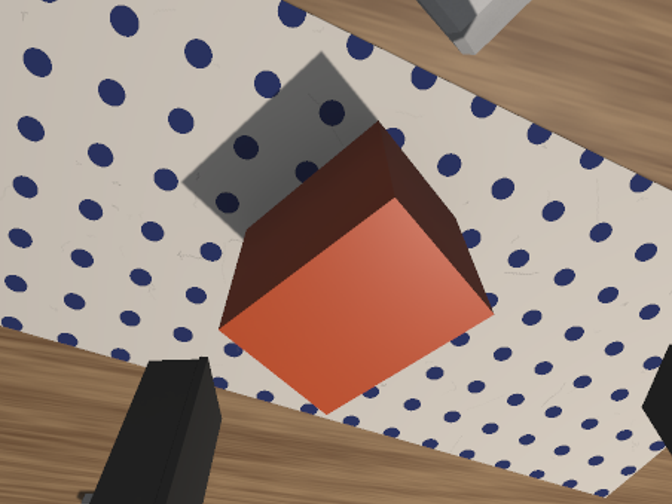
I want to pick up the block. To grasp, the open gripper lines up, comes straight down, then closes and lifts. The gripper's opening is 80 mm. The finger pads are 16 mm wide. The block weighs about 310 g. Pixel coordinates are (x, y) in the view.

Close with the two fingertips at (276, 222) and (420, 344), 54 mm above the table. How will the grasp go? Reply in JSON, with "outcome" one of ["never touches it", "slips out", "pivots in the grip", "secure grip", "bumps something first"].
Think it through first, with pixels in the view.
Way in: clear.
The fingers overlap it by 21 mm from their tips.
Width at the pads: 59 mm
Once gripped, the pads press on it about 5° from head-on.
Weight: about 310 g
Center of mass: (352, 266), 1 mm horizontally from the middle of where it's gripped
The pads can hold that.
Answer: {"outcome": "secure grip"}
